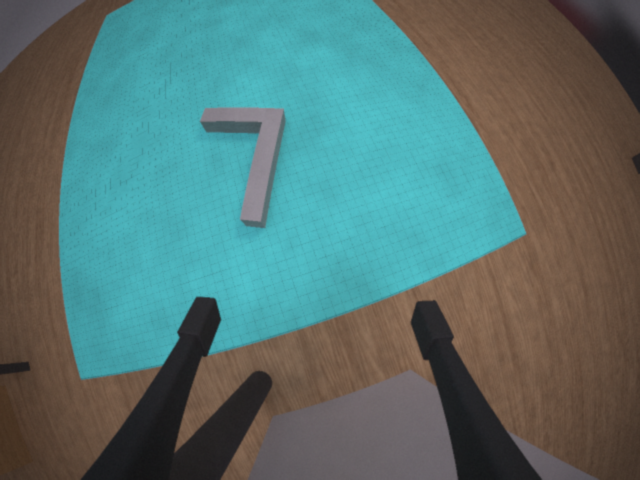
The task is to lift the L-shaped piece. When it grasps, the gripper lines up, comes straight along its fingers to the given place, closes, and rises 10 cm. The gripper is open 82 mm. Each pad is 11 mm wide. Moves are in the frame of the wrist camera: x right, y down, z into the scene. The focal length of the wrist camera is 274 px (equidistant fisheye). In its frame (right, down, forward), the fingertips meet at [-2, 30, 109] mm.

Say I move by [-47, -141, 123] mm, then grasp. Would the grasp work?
No
